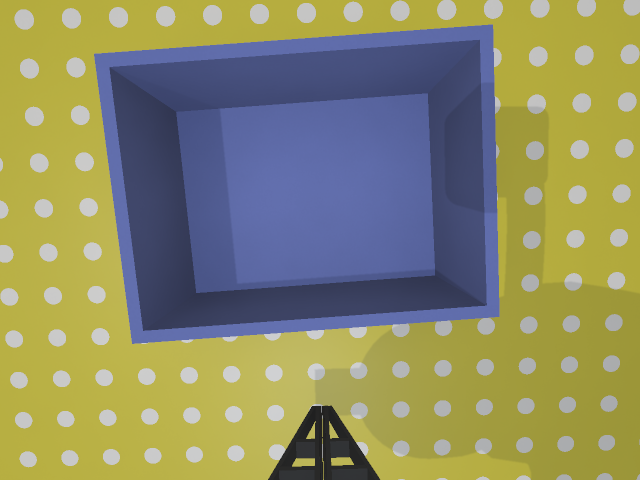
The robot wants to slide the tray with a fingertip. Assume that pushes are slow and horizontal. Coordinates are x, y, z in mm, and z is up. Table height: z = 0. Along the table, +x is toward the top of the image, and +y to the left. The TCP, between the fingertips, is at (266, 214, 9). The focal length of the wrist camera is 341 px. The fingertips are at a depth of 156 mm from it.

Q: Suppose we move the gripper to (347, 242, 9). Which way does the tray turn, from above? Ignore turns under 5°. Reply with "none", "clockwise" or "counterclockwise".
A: clockwise
